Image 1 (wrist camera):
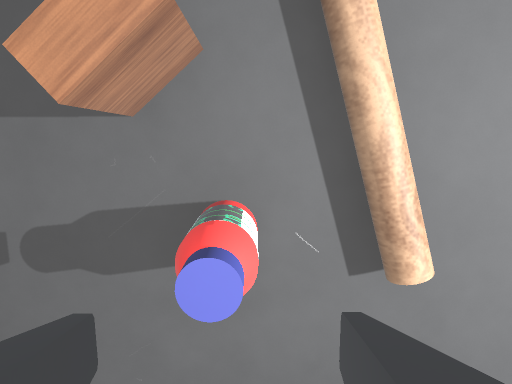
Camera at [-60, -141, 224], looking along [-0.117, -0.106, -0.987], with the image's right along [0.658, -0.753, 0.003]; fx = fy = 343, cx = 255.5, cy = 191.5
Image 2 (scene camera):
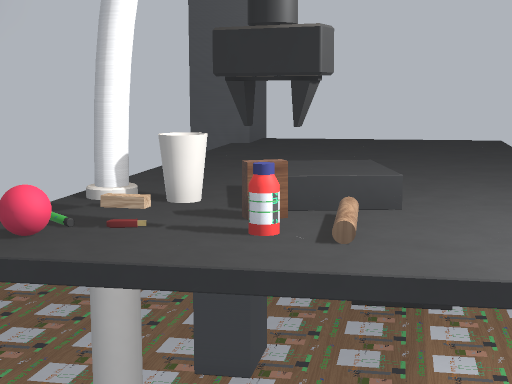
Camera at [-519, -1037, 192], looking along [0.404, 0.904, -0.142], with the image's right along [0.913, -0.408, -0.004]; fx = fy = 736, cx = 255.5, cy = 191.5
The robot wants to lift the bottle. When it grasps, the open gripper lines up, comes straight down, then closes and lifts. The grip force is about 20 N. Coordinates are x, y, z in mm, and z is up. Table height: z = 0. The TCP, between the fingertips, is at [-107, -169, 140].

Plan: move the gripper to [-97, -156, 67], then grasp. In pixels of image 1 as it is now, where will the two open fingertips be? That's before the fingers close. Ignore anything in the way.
[157, 216] and [295, 215]

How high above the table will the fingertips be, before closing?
67 mm

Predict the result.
It slips out as the fingers close.
